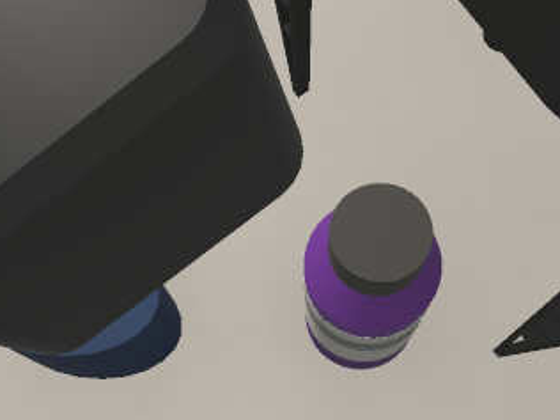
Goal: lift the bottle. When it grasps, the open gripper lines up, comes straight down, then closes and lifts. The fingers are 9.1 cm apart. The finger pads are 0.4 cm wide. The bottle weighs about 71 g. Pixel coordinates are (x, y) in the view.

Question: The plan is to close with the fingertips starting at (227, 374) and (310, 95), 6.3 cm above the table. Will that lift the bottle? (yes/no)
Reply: no
